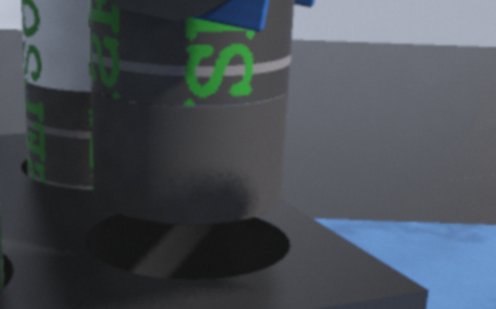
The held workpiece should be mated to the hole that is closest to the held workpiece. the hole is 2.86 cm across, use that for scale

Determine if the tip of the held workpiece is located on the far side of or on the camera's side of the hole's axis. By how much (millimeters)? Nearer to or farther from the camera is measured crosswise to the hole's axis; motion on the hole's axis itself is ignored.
1.5 mm to the far side
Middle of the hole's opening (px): (187,238)
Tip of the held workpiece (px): (186,194)
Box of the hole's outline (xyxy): [85, 206, 289, 279]
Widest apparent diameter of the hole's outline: 205 px
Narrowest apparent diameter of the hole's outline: 73 px
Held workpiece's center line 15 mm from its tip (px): (189,86)
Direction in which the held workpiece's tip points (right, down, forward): [-0.02, 0.93, 0.37]
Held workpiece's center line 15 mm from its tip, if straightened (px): (189,86)
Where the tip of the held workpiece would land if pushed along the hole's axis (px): (185,235)
